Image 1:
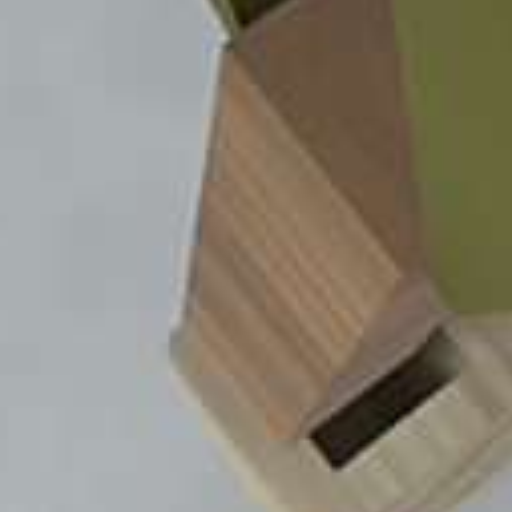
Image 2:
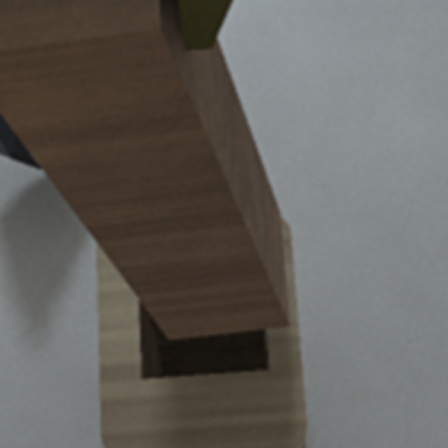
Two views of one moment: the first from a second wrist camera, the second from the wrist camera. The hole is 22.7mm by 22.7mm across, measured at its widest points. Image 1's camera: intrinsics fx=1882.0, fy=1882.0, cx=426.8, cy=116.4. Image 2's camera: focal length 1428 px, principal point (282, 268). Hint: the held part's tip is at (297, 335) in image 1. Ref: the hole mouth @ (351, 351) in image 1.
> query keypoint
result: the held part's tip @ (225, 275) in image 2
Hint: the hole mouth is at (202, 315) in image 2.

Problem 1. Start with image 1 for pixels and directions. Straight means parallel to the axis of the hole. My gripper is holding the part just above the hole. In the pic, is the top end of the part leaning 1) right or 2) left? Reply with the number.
1
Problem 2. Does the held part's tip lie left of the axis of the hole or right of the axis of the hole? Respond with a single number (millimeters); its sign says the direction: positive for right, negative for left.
-7
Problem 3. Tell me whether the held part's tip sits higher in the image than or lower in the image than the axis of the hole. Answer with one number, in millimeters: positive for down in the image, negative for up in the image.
-1
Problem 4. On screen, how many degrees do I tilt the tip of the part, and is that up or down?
4°, down
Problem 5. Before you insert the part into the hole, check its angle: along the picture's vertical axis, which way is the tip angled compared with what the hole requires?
Up
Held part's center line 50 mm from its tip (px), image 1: (339, 251)
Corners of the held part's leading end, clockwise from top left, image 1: (180, 319), (313, 222), (413, 352), (281, 453)
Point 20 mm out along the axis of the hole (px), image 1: (348, 313)
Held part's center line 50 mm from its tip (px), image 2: (168, 167)
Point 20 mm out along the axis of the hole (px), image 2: (195, 272)
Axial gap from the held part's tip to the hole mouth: 6 mm
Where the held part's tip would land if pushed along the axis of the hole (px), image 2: (226, 288)
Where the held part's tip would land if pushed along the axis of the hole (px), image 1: (299, 347)
